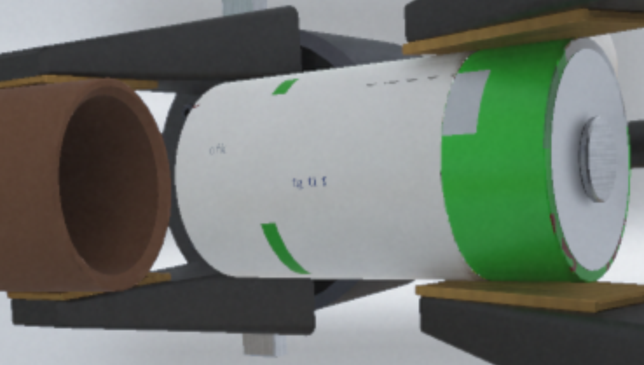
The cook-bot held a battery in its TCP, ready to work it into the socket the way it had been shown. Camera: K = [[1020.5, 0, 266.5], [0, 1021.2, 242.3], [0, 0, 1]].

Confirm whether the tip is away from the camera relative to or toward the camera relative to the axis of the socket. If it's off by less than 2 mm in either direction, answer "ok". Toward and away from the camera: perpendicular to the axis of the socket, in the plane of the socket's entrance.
toward

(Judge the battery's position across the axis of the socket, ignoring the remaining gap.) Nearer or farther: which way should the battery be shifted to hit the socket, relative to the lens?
Farther

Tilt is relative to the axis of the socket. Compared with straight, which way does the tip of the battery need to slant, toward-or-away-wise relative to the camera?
Toward the camera
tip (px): (239, 180)
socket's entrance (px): (118, 184)
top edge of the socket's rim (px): (112, 94)
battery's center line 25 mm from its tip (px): (364, 173)
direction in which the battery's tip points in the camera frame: [-0.80, 0.01, 0.60]
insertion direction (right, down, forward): [-0.91, 0.02, 0.42]
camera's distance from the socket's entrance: 19.1 cm
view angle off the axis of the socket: 57°
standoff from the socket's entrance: 26.9 mm
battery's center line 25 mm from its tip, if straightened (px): (378, 172)
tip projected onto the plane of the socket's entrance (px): (106, 187)
